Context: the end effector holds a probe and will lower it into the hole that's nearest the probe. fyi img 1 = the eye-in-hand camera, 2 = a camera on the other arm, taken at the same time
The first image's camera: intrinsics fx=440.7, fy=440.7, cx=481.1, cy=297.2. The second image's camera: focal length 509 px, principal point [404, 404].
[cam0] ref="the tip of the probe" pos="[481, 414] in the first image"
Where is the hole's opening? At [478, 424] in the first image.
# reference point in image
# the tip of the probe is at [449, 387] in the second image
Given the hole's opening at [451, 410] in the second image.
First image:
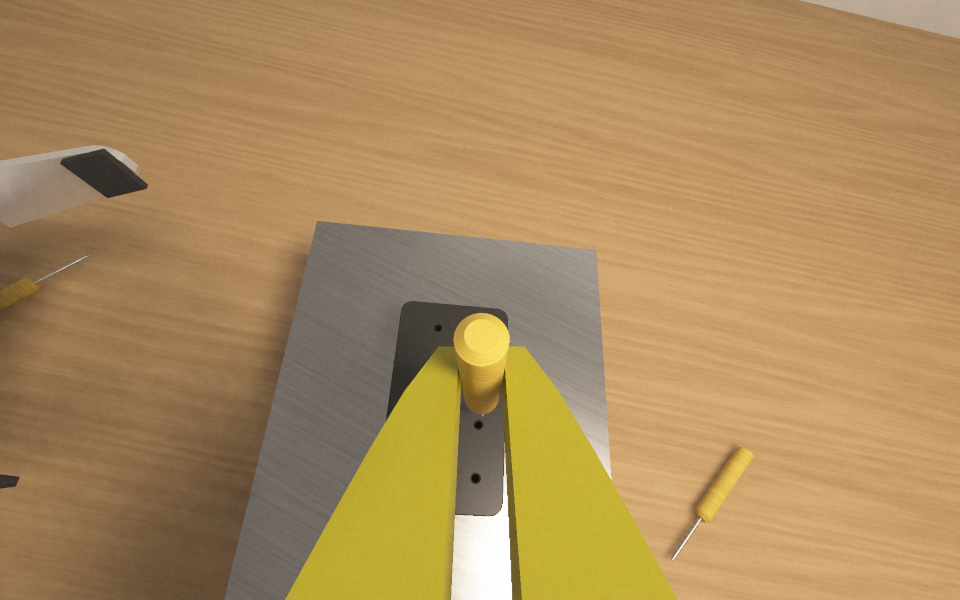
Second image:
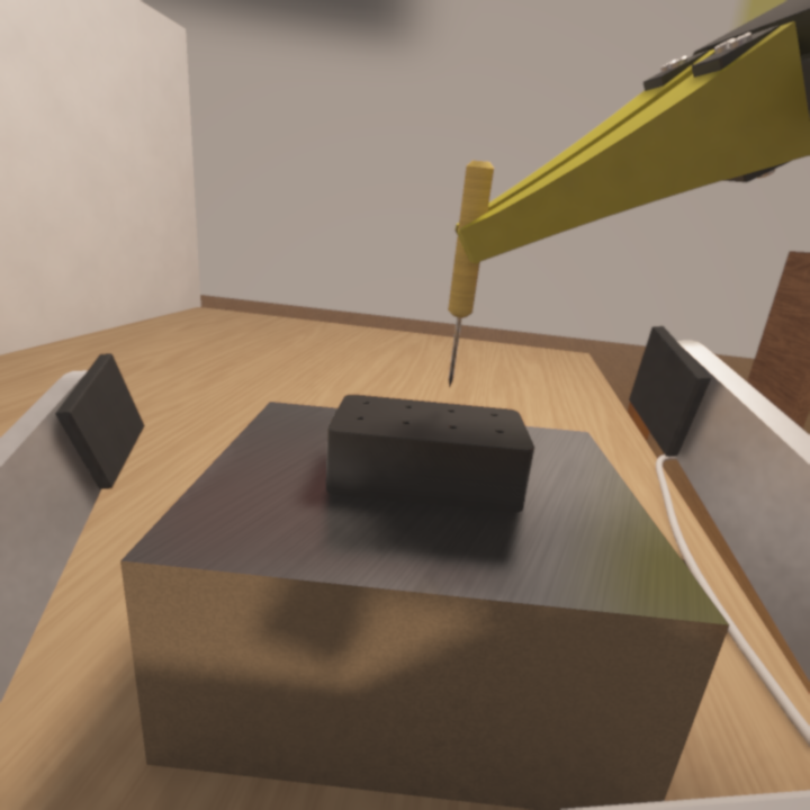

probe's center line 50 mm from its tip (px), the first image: [481, 384]
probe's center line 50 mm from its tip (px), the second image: [465, 272]
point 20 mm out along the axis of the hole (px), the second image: [456, 367]
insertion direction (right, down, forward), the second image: [-0.08, 0.94, 0.34]
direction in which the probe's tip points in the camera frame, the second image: [-0.09, 0.89, 0.44]
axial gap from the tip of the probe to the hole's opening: 10.6 mm
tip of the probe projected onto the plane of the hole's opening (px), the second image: [447, 410]
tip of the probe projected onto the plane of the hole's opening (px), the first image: [478, 419]
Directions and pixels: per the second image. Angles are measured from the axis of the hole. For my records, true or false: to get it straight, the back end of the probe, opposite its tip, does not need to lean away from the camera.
False
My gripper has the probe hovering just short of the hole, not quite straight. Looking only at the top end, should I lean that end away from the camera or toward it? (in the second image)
Away from the camera.
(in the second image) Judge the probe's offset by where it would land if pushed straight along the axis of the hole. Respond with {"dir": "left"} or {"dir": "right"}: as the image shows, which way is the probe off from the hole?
{"dir": "left"}
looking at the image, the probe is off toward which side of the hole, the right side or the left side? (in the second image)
the left side
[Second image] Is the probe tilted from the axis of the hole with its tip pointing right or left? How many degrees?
left, 1.2 degrees
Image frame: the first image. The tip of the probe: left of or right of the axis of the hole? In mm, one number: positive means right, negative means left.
0.0
